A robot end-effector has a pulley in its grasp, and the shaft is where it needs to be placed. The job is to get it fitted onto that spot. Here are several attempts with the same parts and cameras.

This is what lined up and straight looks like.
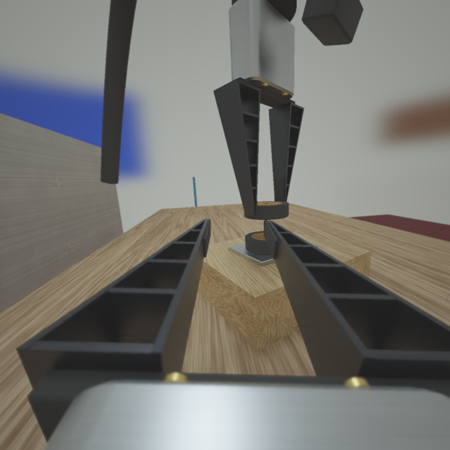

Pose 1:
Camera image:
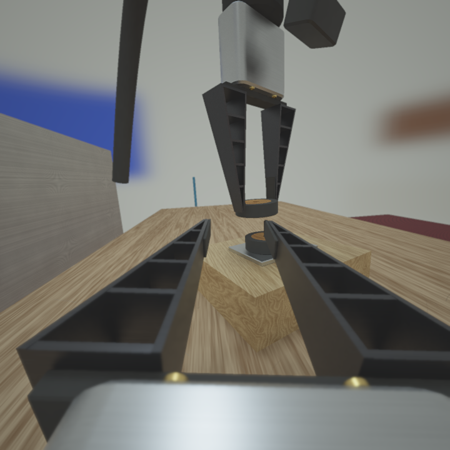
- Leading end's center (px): [256, 213]
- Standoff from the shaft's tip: 6.5 mm

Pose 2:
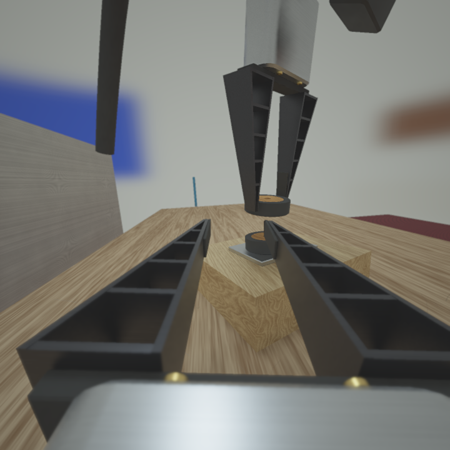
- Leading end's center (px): [266, 211]
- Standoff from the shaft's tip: 10.4 mm

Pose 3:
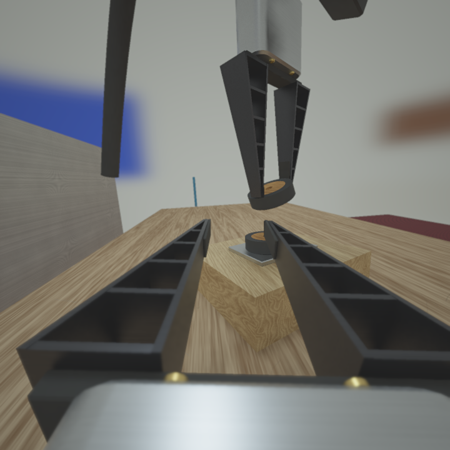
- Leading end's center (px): [272, 199]
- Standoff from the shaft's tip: 22.4 mm
